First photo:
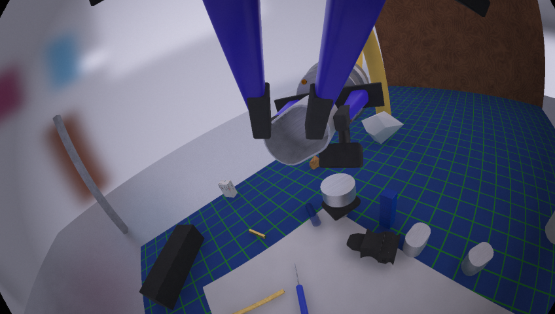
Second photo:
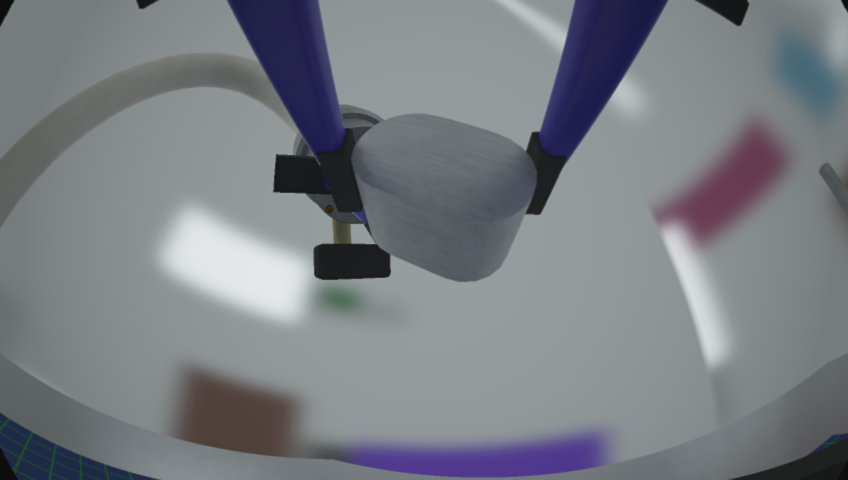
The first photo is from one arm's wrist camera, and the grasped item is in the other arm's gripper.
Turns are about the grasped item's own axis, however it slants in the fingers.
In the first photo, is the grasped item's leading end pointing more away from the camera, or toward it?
toward
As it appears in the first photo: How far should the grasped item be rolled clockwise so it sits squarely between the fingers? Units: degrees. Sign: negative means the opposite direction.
25
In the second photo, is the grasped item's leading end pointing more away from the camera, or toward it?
away
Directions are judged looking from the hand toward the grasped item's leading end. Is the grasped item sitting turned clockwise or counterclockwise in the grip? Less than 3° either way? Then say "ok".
clockwise
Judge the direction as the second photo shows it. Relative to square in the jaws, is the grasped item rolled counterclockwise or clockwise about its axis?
clockwise
